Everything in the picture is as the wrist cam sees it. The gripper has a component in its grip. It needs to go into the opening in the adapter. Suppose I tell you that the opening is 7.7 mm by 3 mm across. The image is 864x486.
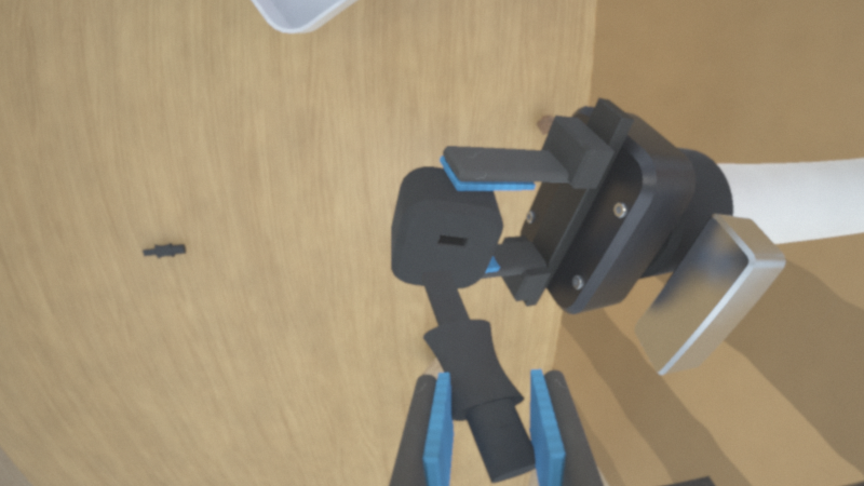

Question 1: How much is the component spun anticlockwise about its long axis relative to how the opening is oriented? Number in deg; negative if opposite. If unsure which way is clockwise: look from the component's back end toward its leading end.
3
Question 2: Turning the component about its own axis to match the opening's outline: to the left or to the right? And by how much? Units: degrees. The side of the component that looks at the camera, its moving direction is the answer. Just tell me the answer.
3 deg right
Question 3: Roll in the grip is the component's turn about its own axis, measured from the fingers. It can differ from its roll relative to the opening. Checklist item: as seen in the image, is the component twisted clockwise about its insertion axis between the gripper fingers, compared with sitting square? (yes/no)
Yes
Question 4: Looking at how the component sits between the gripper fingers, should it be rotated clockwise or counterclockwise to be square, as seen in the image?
Counterclockwise
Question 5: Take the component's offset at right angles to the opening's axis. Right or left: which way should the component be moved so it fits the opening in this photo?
right
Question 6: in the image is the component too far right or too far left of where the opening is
too far left
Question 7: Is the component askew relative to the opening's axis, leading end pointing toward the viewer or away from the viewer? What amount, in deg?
6 deg toward
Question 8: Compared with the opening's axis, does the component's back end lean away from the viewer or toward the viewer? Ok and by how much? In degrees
6 deg away
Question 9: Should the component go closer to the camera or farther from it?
Farther
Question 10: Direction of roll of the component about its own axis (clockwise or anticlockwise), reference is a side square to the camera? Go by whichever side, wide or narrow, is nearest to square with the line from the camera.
Clockwise
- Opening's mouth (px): (452, 241)
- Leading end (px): (435, 274)
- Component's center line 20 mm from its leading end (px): (463, 344)
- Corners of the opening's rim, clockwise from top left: (440, 235), (467, 239), (464, 247), (437, 244)
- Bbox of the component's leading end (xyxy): [421, 269, 449, 278]
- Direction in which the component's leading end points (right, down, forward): [-0.34, -0.66, 0.67]
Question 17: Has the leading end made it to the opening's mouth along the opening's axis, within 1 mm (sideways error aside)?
No
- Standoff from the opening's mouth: 18 mm
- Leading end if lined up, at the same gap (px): (460, 289)
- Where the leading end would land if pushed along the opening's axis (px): (430, 225)
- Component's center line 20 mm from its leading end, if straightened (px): (443, 344)
